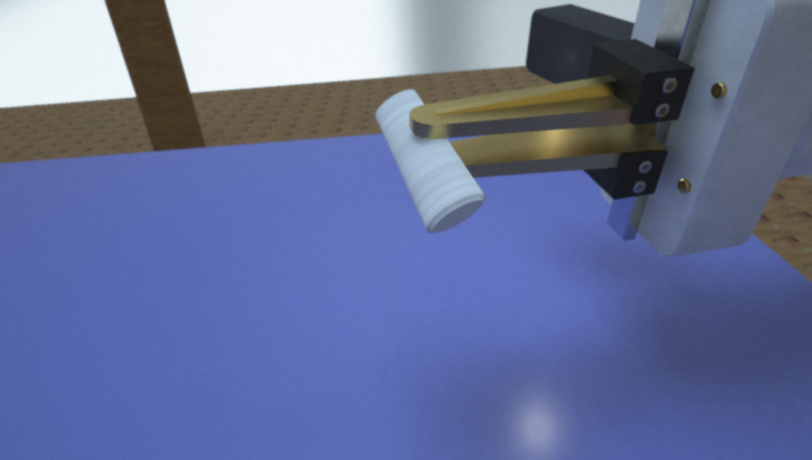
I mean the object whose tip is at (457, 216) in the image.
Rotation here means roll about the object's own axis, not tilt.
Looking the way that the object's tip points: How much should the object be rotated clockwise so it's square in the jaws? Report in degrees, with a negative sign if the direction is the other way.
-29.5
